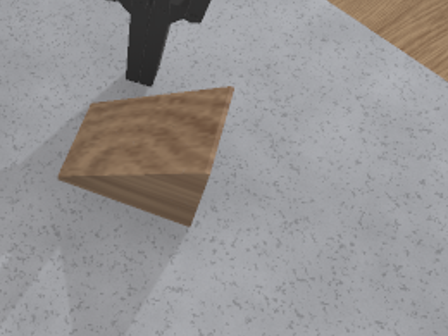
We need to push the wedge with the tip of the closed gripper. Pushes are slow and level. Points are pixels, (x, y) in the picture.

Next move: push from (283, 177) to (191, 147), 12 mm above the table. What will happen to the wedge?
It slides, and turns counterclockwise by about 10° (seen from above).

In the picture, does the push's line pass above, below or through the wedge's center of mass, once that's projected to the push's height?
Above it

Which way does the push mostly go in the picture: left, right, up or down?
left
